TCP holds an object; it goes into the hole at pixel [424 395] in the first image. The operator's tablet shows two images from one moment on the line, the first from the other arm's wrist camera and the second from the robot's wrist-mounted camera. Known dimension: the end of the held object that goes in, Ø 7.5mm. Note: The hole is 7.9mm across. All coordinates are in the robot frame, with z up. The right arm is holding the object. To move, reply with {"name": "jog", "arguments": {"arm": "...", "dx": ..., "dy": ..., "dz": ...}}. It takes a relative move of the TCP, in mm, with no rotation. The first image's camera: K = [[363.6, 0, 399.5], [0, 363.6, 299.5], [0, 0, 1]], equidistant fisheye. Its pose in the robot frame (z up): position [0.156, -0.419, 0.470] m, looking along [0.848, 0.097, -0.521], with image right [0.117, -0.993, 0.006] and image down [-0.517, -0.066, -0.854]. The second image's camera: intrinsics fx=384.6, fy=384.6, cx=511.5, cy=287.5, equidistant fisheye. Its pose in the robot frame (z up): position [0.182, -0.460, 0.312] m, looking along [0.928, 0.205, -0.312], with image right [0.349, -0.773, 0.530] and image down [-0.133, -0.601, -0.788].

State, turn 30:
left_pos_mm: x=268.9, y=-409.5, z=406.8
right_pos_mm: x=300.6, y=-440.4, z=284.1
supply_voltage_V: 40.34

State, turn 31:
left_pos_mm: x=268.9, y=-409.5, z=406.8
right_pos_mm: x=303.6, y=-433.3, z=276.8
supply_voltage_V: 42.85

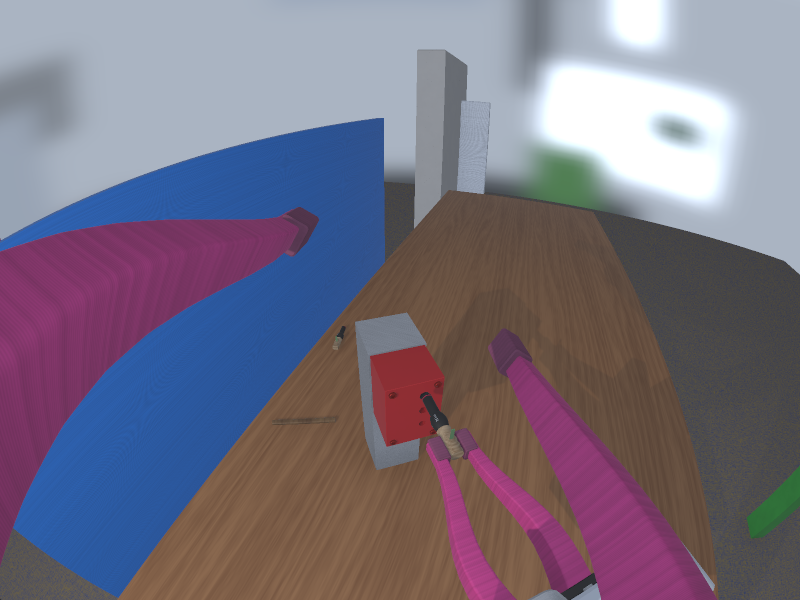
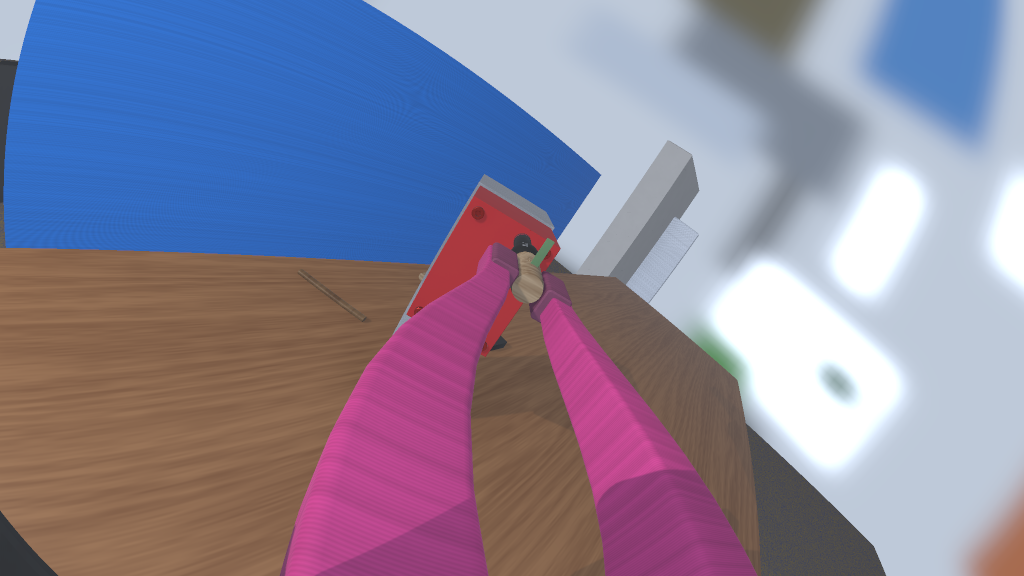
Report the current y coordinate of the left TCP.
-409.5 mm

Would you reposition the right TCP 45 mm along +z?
{"name": "jog", "arguments": {"arm": "right", "dx": 0.0, "dy": 0.0, "dz": 45.0}}

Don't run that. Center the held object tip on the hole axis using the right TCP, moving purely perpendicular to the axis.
{"name": "jog", "arguments": {"arm": "right", "dx": 1.4, "dy": -3.1, "dz": -10.5}}

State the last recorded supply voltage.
42.85 V
